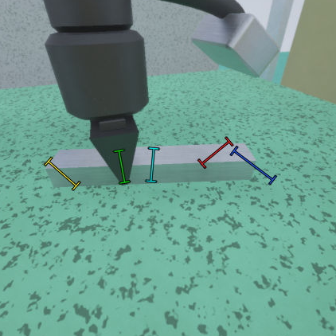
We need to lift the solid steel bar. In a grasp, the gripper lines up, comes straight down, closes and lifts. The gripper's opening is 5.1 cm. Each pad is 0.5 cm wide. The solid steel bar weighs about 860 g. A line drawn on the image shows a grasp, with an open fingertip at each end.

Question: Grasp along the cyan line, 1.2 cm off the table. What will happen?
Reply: It's held firmly, and lifts cleanly.
